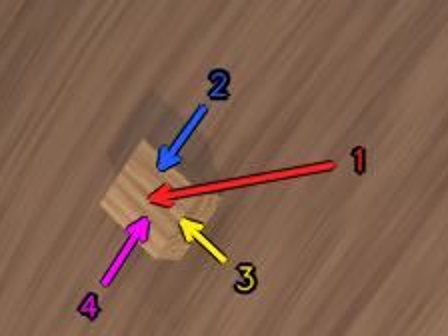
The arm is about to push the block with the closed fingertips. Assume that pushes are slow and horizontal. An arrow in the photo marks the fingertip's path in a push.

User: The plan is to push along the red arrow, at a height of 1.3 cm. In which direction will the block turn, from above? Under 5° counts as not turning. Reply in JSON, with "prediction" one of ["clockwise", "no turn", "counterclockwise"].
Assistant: {"prediction": "clockwise"}
